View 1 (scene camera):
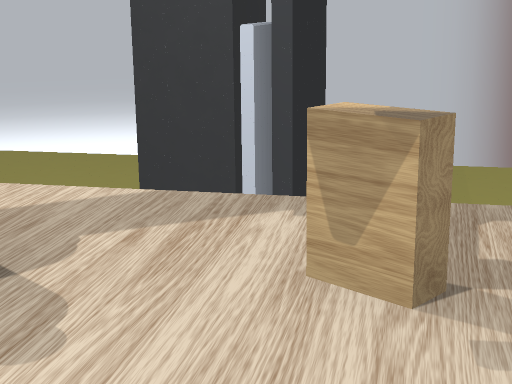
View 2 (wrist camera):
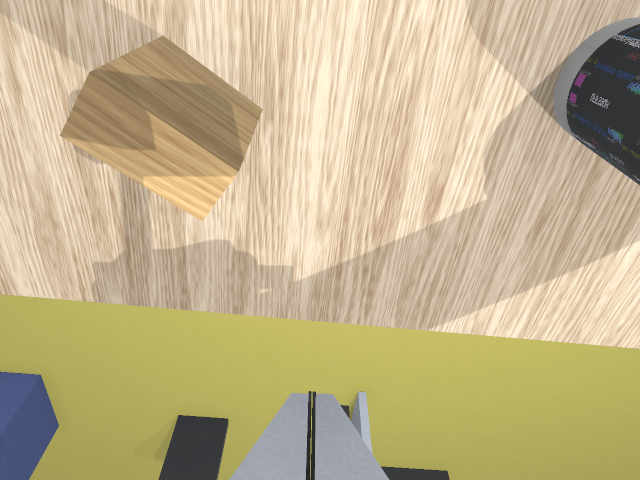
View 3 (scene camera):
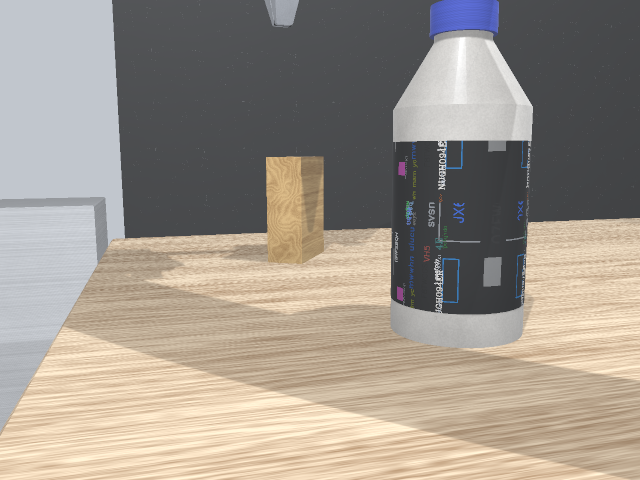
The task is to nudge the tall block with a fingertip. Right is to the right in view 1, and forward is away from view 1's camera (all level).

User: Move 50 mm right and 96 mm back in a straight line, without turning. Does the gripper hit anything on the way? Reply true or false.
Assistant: false
